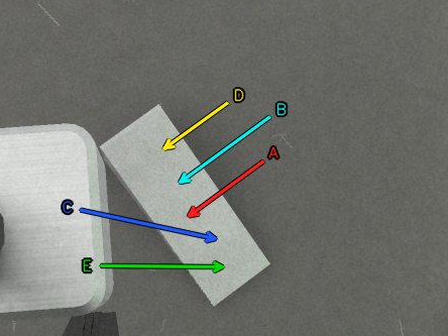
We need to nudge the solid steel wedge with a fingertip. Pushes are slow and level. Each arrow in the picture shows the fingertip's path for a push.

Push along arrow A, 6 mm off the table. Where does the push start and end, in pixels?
From (263, 161) to (189, 215)

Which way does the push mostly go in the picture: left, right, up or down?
left

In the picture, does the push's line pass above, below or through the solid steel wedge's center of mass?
Below it

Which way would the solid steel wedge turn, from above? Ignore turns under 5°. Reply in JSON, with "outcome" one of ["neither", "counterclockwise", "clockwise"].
{"outcome": "clockwise"}
